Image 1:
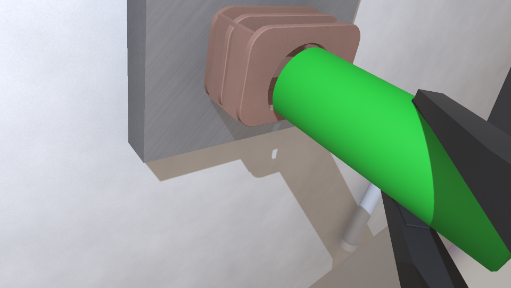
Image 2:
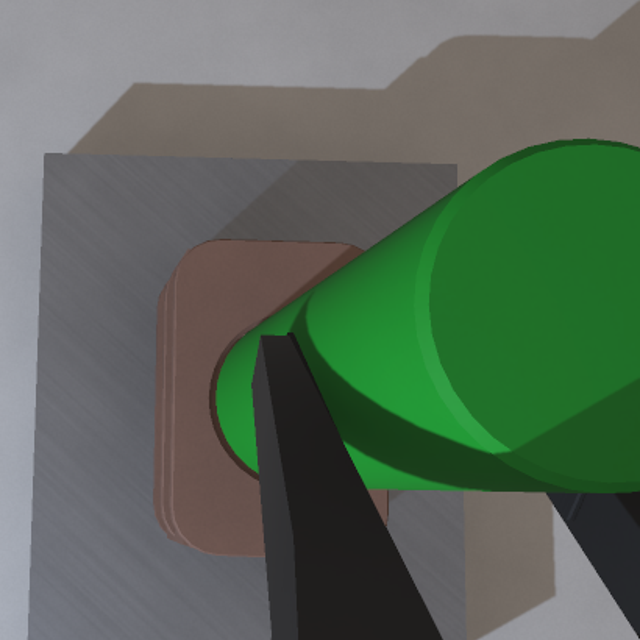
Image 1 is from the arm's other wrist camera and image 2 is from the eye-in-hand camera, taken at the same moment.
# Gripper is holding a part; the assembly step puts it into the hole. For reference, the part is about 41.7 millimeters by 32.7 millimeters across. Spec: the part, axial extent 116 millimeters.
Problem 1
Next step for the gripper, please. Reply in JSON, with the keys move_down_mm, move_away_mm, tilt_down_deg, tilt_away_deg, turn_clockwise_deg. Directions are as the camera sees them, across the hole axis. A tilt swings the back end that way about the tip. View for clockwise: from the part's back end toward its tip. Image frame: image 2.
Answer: {"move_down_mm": 0.0, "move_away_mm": -0.1, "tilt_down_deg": 0, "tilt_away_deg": 0, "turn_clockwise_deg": 0}

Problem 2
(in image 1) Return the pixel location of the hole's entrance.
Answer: (300, 83)

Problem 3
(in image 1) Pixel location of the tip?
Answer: (302, 84)

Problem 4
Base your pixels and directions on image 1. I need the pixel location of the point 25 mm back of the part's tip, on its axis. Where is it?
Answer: (336, 106)

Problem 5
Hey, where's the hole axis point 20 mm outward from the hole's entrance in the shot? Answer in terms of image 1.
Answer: (327, 100)

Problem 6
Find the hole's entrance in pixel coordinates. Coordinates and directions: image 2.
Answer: (300, 401)

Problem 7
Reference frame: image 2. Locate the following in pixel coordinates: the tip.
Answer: (302, 400)

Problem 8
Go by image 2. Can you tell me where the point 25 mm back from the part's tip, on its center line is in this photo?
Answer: (336, 390)

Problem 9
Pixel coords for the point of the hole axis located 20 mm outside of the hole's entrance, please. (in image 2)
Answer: (326, 393)

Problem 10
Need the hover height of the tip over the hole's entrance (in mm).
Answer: 1.4 mm

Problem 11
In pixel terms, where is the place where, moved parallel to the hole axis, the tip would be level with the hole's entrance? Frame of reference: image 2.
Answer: (300, 401)

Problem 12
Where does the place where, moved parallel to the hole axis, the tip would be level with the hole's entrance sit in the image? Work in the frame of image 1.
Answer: (300, 83)

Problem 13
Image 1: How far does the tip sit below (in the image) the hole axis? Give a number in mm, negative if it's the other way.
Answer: 0.1
